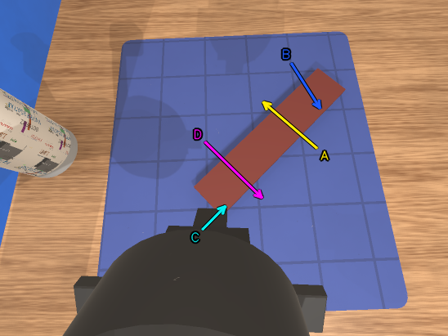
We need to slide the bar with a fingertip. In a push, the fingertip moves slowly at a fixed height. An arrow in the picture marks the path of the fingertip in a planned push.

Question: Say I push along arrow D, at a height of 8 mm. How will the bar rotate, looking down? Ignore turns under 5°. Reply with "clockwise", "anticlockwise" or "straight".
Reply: anticlockwise
